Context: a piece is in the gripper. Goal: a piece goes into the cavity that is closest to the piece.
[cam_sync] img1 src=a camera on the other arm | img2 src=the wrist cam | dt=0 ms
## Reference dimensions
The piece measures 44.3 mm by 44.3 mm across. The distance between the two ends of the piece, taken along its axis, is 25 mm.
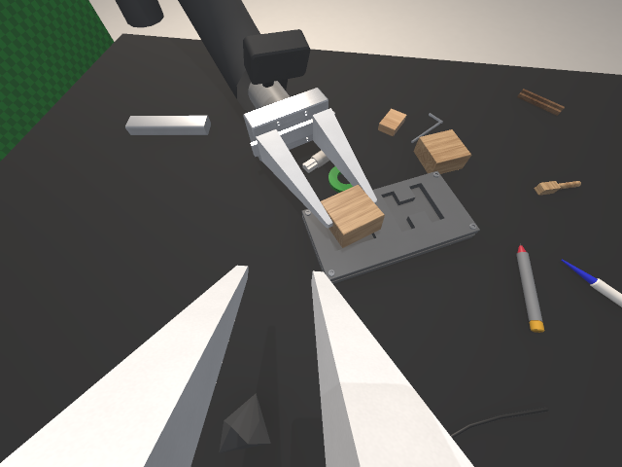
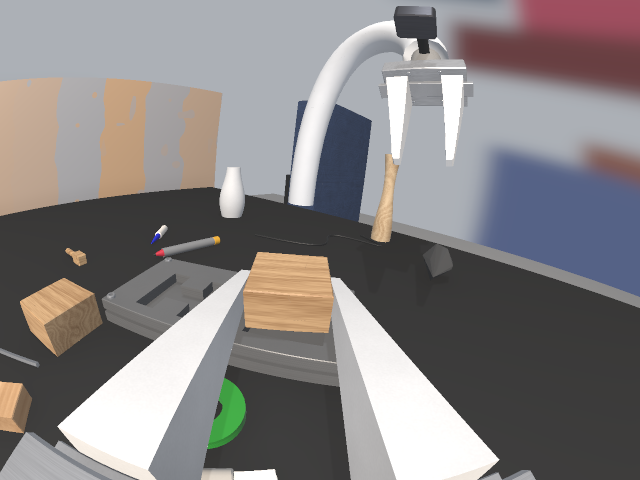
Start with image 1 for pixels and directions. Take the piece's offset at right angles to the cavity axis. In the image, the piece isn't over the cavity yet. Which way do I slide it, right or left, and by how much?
Left, 1.4 mm
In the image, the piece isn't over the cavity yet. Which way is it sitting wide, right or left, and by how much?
Right, 1.4 mm
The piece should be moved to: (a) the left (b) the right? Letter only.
a
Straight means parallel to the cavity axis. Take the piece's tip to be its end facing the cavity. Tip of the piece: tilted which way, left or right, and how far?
2.7° to the right
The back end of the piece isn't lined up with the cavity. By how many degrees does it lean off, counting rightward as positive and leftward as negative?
-2.7°
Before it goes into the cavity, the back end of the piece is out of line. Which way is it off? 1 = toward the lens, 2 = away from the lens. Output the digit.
2
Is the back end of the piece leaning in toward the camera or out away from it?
away
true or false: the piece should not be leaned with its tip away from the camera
false
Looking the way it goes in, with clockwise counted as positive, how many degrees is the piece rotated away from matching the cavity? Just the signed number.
-9.6
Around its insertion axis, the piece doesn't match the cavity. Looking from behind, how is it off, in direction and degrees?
Counter-clockwise by 9.6°
